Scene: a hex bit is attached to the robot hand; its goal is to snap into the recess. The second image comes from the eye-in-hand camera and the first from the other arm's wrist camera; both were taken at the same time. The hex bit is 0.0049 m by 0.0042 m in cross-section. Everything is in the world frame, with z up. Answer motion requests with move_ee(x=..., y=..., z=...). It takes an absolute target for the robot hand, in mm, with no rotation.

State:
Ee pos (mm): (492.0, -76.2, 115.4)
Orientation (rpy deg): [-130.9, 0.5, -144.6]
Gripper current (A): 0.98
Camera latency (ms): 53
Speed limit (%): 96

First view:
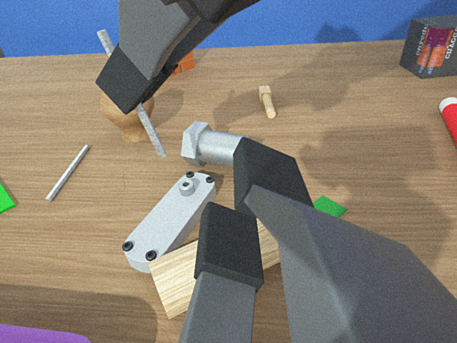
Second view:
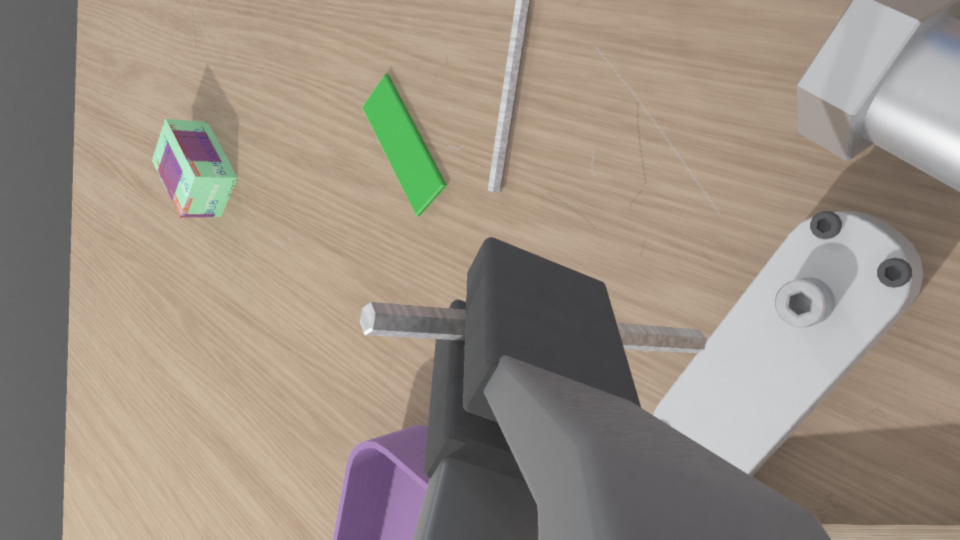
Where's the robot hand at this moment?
(492.0, -76.2, 115.4)
